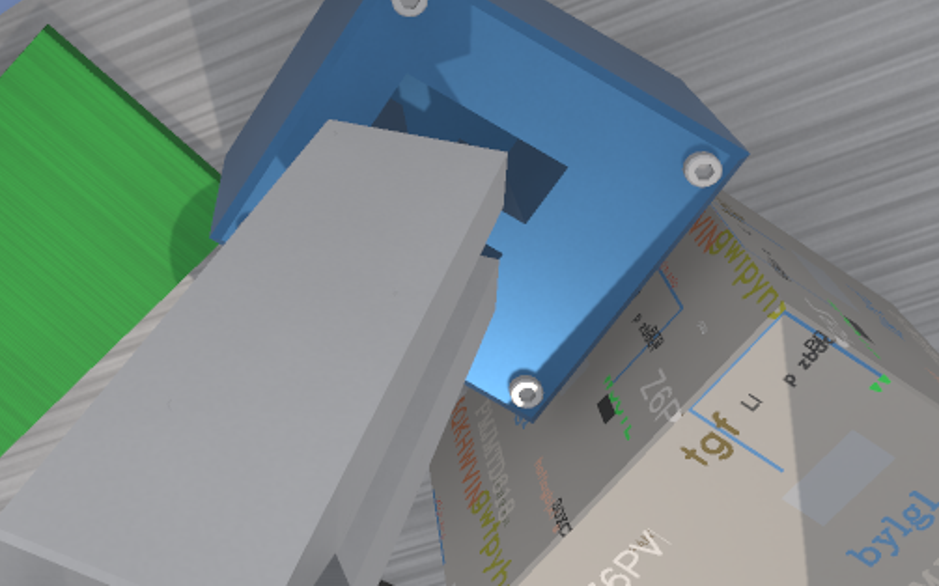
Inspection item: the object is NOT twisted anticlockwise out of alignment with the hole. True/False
False
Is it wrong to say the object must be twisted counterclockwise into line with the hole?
Yes
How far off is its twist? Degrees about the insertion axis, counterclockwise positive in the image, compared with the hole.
+29.7
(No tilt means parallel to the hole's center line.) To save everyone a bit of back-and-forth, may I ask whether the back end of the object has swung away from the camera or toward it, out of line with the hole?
Away
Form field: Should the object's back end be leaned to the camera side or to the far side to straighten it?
The back end should be leaned 1.8° to the camera side.
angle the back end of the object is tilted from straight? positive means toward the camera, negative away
-1.8°
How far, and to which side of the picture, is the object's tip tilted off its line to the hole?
21.6° to the right
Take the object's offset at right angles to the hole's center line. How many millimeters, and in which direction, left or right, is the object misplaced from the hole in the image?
3.9 mm, left
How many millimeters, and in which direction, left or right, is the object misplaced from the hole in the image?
3.9 mm, left
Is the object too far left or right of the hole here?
left
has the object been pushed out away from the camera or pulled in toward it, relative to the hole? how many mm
pulled in toward the camera, 3.1 mm
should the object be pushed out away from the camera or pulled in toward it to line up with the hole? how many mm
pushed out away from the camera, 3.1 mm
